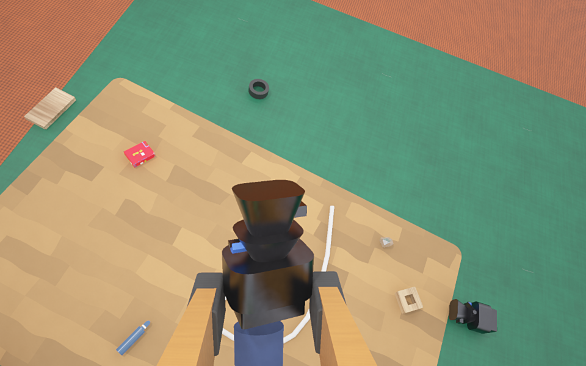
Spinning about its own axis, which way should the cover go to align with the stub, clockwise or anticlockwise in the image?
It should go clockwise.

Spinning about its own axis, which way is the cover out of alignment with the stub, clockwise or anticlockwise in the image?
It's out anticlockwise.

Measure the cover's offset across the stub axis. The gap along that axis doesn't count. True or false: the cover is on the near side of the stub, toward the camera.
True

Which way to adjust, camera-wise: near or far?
Far.

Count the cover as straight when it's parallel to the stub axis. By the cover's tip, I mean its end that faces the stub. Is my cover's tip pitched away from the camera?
Yes.

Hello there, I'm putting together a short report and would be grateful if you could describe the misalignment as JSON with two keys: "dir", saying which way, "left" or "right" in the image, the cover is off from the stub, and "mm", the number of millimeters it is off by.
{"dir": "right", "mm": 3.5}

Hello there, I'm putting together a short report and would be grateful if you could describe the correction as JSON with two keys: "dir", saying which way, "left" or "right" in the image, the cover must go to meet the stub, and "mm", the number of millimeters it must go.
{"dir": "left", "mm": 3.5}

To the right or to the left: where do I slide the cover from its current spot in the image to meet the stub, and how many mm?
To the left, 3.5 mm

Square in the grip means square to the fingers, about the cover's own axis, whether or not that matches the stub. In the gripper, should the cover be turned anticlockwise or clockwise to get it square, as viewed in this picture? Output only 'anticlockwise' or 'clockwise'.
clockwise

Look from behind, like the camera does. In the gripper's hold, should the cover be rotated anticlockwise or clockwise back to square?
It should be rotated clockwise by 19 degrees.

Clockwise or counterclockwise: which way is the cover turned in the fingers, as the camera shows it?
counterclockwise
